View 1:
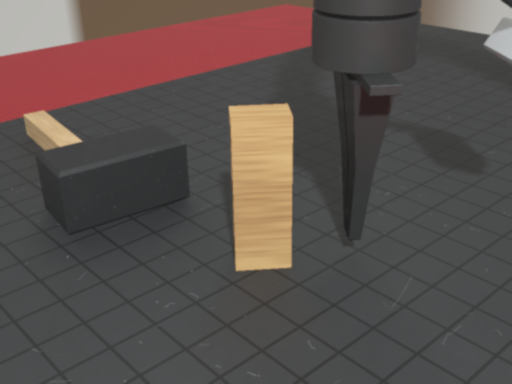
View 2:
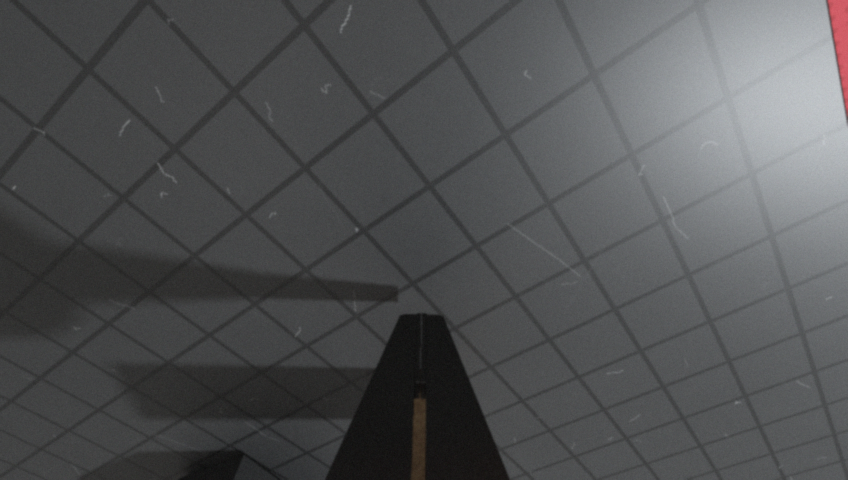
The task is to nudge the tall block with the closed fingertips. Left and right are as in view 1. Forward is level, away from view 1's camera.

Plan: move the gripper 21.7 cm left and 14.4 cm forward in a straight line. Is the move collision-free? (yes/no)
no
